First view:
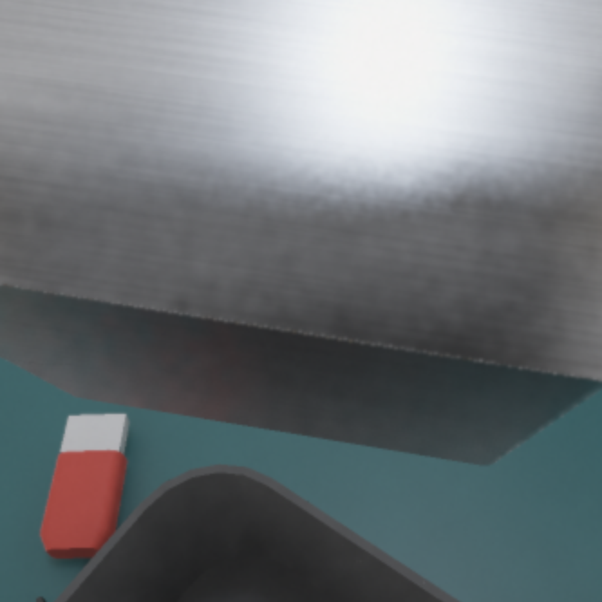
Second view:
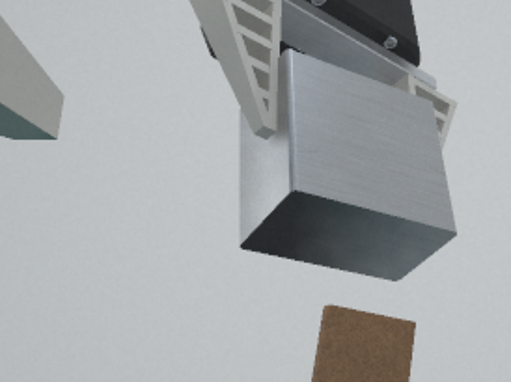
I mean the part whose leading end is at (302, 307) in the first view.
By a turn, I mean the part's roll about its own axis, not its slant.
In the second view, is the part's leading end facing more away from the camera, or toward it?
Toward

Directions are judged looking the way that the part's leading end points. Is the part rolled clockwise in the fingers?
Yes

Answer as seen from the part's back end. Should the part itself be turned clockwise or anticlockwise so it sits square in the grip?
Anticlockwise
